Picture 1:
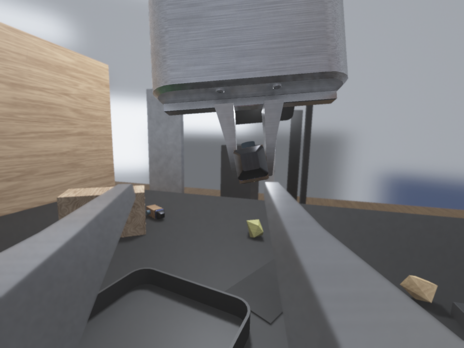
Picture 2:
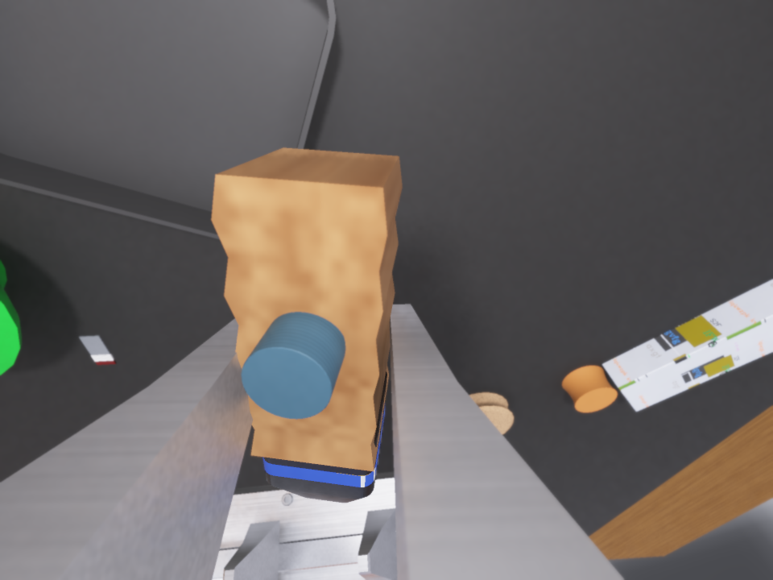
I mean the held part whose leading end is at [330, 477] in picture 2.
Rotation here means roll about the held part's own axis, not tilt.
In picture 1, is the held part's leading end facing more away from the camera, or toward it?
Toward
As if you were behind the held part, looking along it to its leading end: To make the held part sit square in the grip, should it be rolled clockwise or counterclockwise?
Counterclockwise
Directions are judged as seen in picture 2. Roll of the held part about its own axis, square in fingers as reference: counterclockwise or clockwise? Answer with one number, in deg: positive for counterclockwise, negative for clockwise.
-7
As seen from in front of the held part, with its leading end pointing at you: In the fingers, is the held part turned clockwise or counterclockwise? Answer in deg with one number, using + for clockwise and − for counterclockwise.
-7
